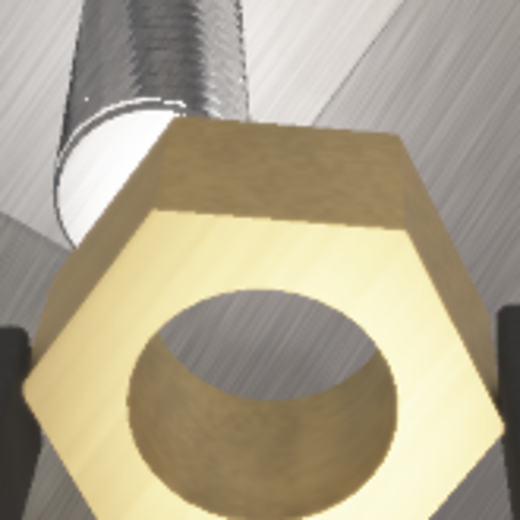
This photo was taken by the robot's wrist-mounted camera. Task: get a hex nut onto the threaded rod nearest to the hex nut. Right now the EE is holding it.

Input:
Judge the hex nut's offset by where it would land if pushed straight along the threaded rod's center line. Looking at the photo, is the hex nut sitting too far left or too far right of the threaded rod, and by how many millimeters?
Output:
Too far right, 12.5 mm
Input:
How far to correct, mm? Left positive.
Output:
12.5 mm
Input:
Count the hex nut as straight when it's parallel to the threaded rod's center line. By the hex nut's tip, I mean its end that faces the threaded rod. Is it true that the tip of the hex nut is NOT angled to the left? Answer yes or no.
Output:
yes
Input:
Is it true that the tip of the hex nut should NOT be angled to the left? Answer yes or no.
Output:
no
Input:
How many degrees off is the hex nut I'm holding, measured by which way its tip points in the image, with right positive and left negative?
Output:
5°
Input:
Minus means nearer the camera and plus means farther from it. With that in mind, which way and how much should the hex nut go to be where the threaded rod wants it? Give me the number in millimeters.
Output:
+1.3 mm
